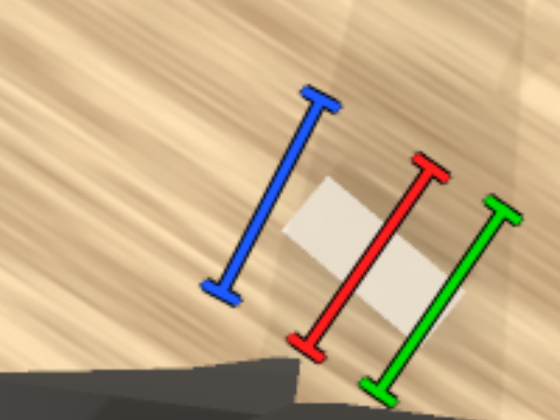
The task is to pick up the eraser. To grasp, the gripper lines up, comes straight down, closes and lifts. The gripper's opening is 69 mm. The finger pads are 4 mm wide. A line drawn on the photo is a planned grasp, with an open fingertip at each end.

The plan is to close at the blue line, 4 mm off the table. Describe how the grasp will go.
The fingers miss it, and close on air.
